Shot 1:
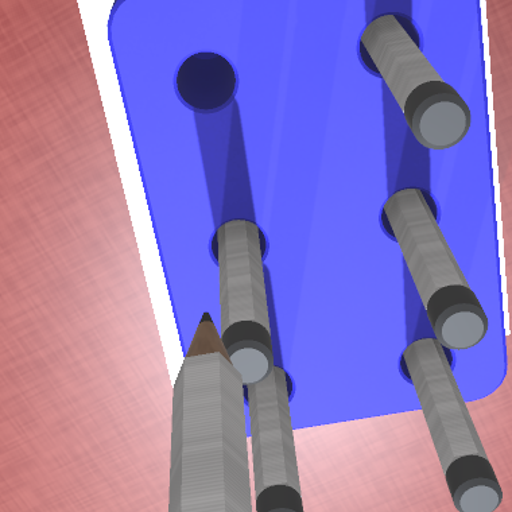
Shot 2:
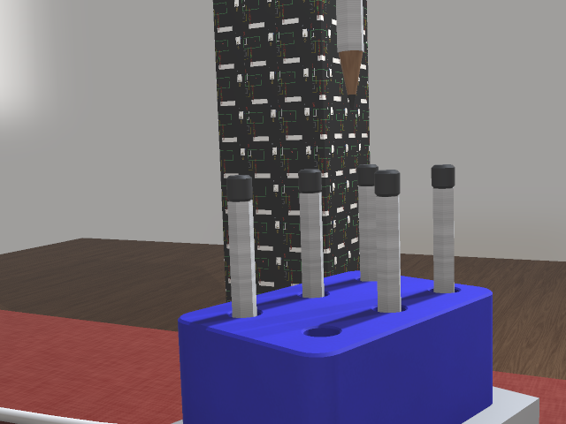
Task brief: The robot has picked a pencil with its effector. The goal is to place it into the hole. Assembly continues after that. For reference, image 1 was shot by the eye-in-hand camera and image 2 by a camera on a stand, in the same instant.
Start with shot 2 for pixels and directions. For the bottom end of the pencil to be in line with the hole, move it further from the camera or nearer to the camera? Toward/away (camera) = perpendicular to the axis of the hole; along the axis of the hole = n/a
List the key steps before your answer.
Shot 2: leading end at [352, 108], hole at [321, 331]
Shot 1: leading end at [206, 314], hole at [206, 81]
Let g be the gap along the axis, d the offset away from shot 2's camera, and s the offset to the right in shot 2
s ≈ 11.4 mm
In shot 2 it looks 69.0 mm out along the axis: 0.96 g + 0.28 d - 0.01 s = 69.0
In shot 1 it looks -0.3 mm across the axis (right is positive): 0.77 d - 0.63 s = -0.3
Solving: g = 69.4 mm, d = 8.9 mm
Final answer: Nearer
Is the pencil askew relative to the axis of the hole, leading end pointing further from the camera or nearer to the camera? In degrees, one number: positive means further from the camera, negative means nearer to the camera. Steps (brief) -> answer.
If it were straight, the pencil would be seen about 92° from end-on
It's seen about 93° from end-on
Its rear end leans 93 - 92 = 1° further from the camera, so its leading end points nearer to the camera
Final answer: -1
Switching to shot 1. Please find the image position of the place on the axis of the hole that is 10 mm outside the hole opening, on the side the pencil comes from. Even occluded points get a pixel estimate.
[206, 96]
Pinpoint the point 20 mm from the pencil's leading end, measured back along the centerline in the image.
[207, 390]
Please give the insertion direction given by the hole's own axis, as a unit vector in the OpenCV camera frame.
[0.01, -0.45, 0.89]
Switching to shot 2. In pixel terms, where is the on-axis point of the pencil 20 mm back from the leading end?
[350, 44]
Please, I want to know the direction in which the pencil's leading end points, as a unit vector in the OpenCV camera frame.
[0.04, 0.99, 0.10]
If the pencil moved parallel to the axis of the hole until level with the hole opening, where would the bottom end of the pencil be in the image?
[357, 322]
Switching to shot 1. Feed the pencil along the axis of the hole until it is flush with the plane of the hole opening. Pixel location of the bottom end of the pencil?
[205, 152]
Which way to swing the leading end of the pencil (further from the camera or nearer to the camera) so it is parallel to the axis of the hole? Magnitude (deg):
0°
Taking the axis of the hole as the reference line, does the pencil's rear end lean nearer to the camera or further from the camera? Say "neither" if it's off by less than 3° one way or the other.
neither
